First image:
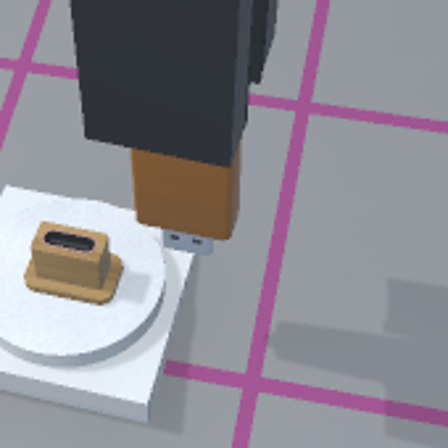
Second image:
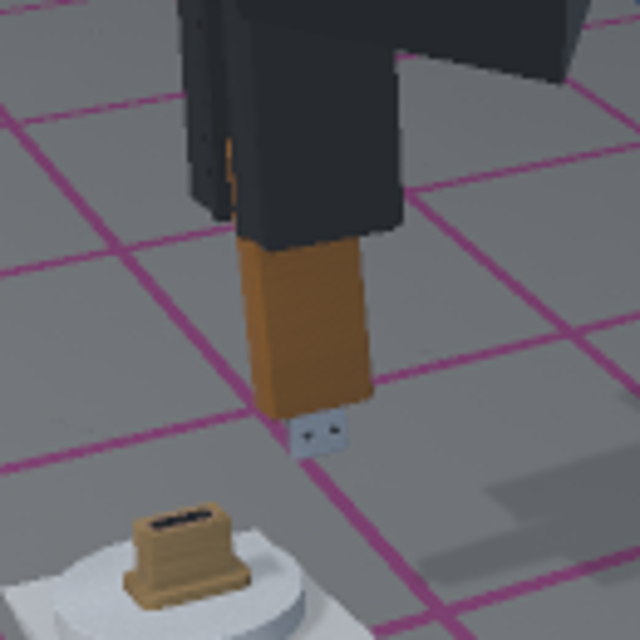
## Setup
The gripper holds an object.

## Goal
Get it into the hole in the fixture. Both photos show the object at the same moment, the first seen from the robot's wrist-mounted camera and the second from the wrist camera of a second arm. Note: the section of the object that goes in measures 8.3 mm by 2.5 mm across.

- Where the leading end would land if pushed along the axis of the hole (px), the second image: (322, 486)
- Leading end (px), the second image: (319, 452)
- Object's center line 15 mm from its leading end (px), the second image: (308, 347)
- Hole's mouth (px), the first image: (69, 241)

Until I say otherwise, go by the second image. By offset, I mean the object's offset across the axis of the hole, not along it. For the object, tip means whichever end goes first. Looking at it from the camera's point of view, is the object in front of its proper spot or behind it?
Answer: behind

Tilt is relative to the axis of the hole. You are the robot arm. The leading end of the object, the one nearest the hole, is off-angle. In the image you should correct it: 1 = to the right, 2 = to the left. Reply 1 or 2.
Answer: 2

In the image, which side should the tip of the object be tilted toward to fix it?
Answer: Left
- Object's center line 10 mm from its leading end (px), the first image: (187, 204)
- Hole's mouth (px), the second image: (181, 519)
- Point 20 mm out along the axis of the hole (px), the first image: (57, 159)
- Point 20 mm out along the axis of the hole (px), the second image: (168, 377)

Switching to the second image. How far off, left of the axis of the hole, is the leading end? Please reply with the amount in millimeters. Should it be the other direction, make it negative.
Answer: -19.0
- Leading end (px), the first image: (188, 247)
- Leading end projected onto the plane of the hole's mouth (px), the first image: (188, 265)
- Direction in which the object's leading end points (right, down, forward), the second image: [0.07, 0.97, 0.25]
